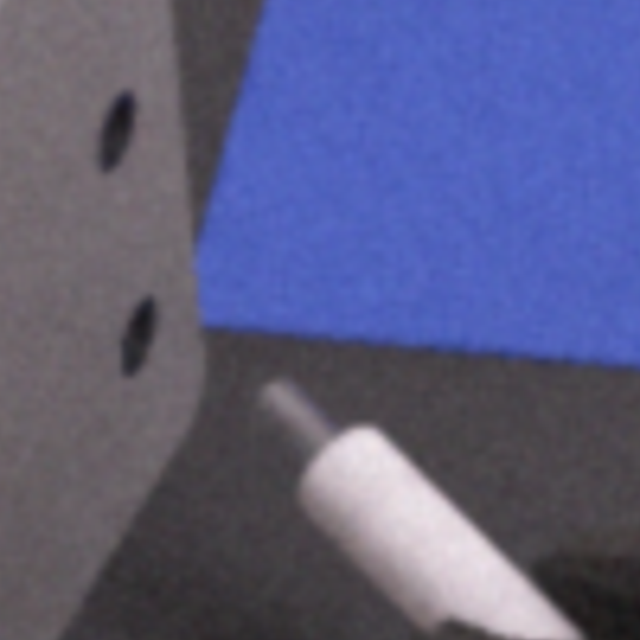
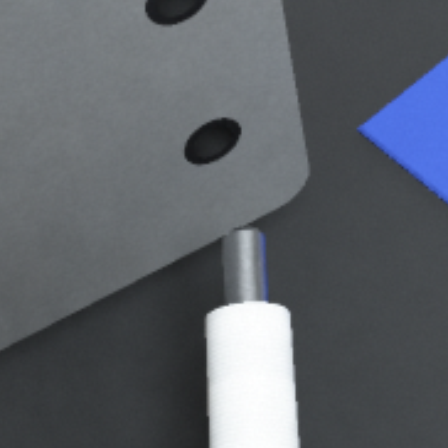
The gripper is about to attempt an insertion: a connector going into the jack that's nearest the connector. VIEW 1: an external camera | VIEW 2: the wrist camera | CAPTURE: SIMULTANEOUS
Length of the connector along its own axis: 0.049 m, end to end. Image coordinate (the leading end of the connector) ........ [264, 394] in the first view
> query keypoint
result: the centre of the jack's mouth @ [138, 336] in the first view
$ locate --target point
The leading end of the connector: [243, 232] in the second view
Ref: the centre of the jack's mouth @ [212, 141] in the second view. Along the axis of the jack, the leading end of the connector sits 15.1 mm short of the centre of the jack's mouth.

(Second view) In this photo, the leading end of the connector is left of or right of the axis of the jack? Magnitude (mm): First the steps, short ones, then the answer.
Tip at [243, 232], jack at [212, 141]
Gap along the axis ≈ 15.1 mm
Pushed straight in, it lands at [194, 150]
Its miss has a component of 20.6 px left
Scale that way ≈ 7.47 px/mm
Offset = 20.6 / 7.47 = 2.8 mm
Answer: left, 2.8 mm
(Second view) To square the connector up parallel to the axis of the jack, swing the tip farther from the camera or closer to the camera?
farther
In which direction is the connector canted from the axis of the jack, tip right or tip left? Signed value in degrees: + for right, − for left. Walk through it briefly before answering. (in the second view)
Tip at [243, 232]
20 mm back along its center line: [251, 391]
If it were straight, that would be at [318, 356]
The difference has a component of 76.9 px left
At about 8.62 px/mm, that's 76.9 / 8.62 = 8.9 mm
Its tail end leans asin(8.9 / 20) = 26° that way, so its tip points right
Answer: +26
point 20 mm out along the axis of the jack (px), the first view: [321, 388]
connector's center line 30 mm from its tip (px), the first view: [464, 594]
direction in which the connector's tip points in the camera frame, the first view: [-0.67, -0.64, 0.39]
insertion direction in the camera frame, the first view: [-0.93, -0.25, 0.28]
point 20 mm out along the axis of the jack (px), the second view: [280, 250]
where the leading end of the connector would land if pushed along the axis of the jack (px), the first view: [127, 355]
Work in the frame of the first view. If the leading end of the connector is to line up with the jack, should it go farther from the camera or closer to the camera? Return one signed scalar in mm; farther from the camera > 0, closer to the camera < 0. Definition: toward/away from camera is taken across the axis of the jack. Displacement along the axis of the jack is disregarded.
+1.8
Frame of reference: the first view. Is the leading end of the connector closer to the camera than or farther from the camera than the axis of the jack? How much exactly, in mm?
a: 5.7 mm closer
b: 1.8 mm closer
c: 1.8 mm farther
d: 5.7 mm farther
b
